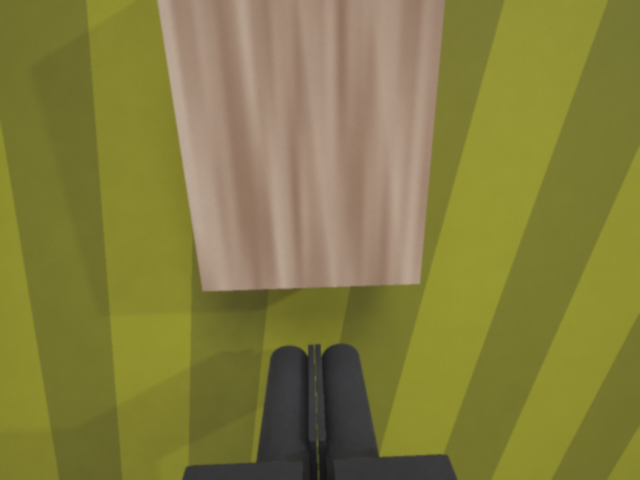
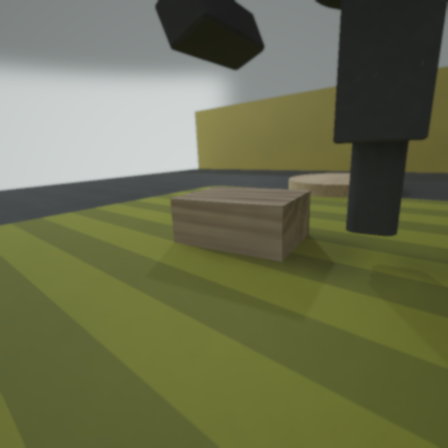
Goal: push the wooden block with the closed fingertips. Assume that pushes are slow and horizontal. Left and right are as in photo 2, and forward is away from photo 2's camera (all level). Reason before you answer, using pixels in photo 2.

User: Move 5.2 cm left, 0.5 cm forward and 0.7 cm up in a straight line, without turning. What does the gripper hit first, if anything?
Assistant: Path of the gripper's tip: (371, 227) to (266, 216)
Height above the table: 1.5 cm to 2.2 cm
After 3.1 cm, a finger hits the wooden block at (290, 217).
Answer: The wooden block
